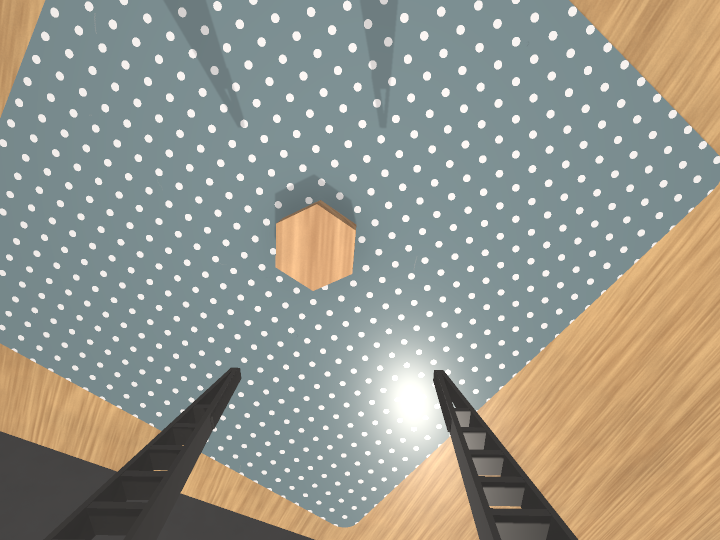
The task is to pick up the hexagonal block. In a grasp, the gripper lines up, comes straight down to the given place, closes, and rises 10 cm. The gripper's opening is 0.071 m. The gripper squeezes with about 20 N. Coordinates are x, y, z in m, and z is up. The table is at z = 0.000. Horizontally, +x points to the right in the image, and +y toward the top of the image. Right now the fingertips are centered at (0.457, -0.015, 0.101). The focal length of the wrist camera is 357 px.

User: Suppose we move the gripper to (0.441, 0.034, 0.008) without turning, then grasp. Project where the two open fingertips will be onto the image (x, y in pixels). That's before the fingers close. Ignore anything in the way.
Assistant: (257, 202) and (380, 203)

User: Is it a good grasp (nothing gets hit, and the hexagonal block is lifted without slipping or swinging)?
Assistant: No.

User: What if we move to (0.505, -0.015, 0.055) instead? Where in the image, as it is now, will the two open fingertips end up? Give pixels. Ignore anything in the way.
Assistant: (370, 317) and (515, 319)

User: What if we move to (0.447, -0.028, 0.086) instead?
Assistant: (232, 378) and (401, 380)

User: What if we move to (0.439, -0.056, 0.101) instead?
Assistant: (208, 458) and (382, 461)

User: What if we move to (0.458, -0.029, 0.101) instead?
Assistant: (248, 403) and (434, 406)
